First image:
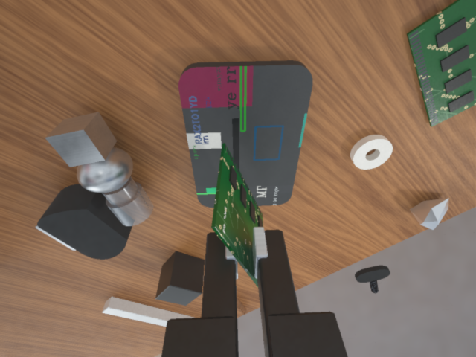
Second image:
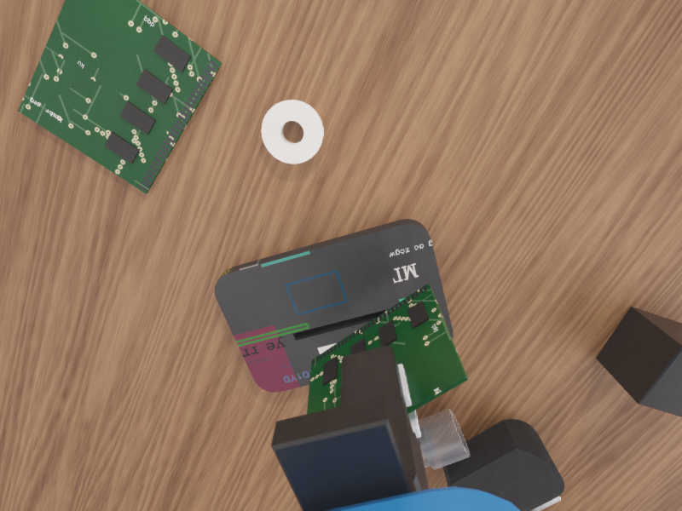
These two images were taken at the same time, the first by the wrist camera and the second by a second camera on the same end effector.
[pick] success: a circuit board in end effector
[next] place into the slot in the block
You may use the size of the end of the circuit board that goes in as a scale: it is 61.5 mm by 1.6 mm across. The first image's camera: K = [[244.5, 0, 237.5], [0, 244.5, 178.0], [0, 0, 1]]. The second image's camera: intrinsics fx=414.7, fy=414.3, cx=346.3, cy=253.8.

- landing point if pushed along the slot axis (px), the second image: (367,309)
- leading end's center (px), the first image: (244,183)

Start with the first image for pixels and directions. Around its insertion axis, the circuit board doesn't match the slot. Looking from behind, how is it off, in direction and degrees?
Counter-clockwise by 22°

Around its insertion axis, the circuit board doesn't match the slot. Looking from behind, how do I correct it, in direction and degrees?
Clockwise by 22°

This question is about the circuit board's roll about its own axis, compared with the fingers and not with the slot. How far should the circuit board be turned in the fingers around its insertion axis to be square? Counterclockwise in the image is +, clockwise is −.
-22°
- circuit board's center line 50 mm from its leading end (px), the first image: (244,258)
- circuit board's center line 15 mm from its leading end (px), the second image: (371,346)
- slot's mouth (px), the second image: (360,320)
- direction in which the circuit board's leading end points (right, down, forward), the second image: [-0.02, -0.43, 0.90]

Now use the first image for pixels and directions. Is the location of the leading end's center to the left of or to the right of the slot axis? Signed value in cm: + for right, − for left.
0.4

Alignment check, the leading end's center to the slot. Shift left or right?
left
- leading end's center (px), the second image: (368,324)
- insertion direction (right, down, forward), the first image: [-0.04, -0.66, 0.75]
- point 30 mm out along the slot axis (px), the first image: (238,199)
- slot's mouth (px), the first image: (236,164)

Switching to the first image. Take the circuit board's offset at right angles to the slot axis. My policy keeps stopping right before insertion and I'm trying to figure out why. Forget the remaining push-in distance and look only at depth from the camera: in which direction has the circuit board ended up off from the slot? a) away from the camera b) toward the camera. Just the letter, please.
a

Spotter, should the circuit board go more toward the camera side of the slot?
Yes
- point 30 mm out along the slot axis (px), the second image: (362,360)

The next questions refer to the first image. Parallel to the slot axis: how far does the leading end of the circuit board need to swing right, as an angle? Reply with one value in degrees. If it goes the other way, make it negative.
-4

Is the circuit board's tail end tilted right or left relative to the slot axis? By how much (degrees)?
left, 4°
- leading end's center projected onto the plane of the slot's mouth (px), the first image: (243,169)
